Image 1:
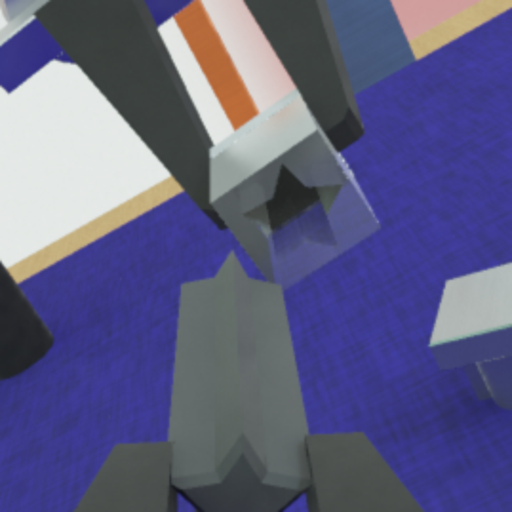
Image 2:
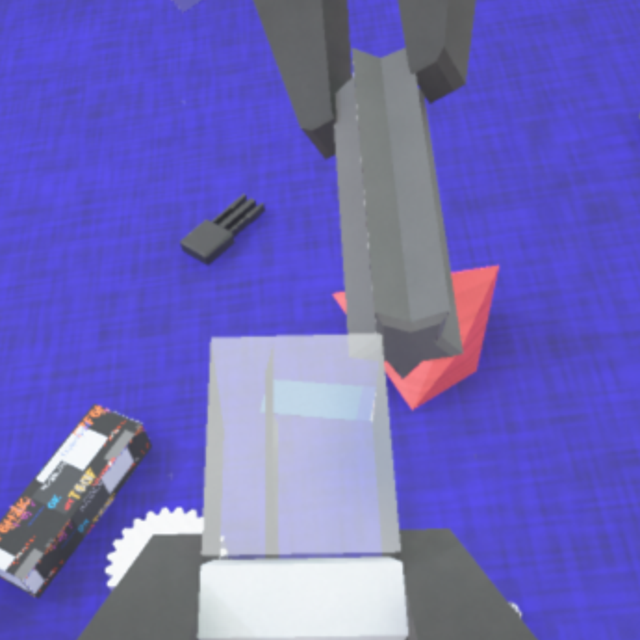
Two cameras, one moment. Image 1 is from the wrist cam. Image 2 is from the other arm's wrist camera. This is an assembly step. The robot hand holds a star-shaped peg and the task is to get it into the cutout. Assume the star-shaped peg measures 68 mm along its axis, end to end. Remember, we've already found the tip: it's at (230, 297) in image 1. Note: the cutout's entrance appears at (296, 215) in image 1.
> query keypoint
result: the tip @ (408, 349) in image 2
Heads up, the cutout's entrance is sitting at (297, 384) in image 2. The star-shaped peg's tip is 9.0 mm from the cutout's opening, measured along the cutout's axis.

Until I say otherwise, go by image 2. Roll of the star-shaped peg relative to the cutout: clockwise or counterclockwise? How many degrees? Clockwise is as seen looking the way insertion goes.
clockwise, 18°
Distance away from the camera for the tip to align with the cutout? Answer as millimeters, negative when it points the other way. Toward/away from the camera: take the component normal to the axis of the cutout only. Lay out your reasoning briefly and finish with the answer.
Image 2: tip at (408, 349), cutout at (297, 384)
Image 1: tip at (230, 297), cutout at (296, 215)
Let g be the gap along the axis, d the offset away from image 2's camera, and s the offset to the right in image 2
s ≈ 17.3 mm
In image 2 it looks 5.2 mm out along the axis: 0.8 g - 0.6 d + 0.05 s = 5.2
In image 1 it looks 10.9 mm out along the axis: 0.31 g + 0.93 d + 0.22 s = 10.9
Solving: g = 8.9 mm, d = 4.7 mm
So: -4.7
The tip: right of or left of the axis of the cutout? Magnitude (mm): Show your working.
Tip at (408, 349), cutout at (297, 384)
Gap along the axis ≈ 9.0 mm
Pushed straight in, it lands at (413, 395)
Its miss has a component of 115.3 px right
Scale that way ≈ 6.65 px/mm
Offset = 115.3 / 6.65 = 17.3 mm
So: right, 17.3 mm
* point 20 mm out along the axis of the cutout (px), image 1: (306, 250)
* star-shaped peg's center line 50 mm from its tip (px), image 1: (237, 431)
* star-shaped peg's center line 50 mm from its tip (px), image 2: (385, 138)
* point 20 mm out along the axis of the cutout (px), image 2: (295, 285)
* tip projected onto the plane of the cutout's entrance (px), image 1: (229, 279)
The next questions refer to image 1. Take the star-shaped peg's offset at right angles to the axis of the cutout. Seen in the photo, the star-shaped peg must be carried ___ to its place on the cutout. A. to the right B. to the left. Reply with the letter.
A
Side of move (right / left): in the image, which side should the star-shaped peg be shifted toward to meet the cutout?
Right
